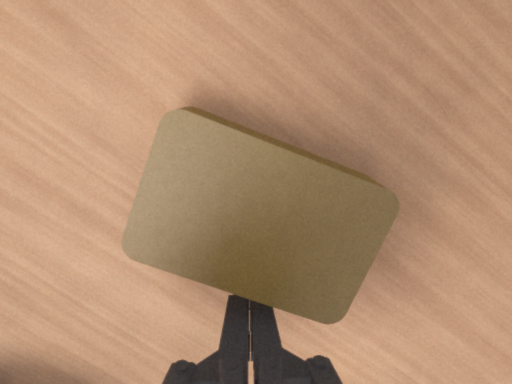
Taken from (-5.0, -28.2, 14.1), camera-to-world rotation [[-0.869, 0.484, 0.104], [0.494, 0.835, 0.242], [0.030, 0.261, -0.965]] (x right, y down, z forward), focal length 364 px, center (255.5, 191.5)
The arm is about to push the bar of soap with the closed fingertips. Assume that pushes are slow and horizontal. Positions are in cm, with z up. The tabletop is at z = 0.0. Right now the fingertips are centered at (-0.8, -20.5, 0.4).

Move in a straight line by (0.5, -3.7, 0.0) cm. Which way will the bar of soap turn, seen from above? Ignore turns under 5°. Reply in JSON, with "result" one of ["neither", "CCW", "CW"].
{"result": "CW"}
